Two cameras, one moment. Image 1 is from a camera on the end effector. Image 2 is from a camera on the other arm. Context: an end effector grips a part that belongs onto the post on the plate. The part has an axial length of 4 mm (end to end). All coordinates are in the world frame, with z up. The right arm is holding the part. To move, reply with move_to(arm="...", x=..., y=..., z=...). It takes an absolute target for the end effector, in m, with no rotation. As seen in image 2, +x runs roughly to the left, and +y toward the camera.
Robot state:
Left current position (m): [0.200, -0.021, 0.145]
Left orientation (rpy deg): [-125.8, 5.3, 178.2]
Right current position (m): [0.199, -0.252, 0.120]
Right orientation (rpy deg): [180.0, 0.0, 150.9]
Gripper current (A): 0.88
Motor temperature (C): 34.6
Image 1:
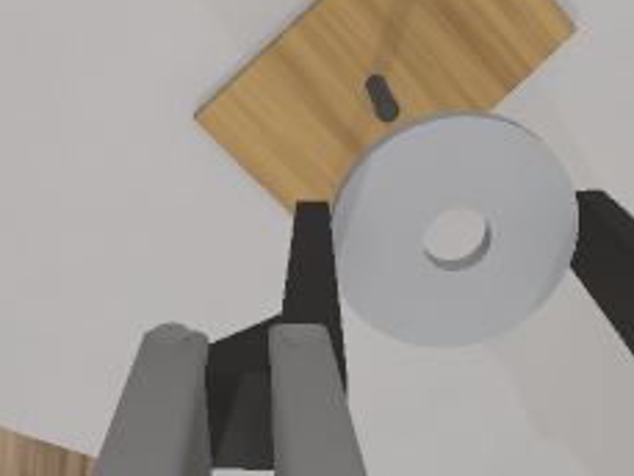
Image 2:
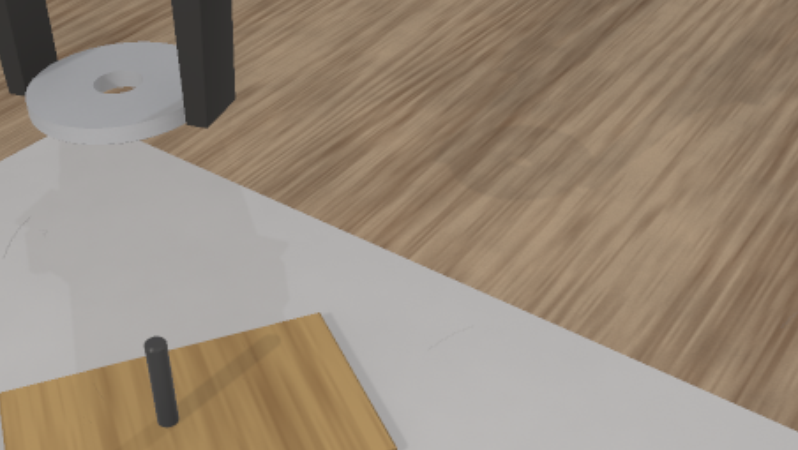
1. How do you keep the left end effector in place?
move_to(arm="left", x=0.200, y=-0.021, z=0.145)
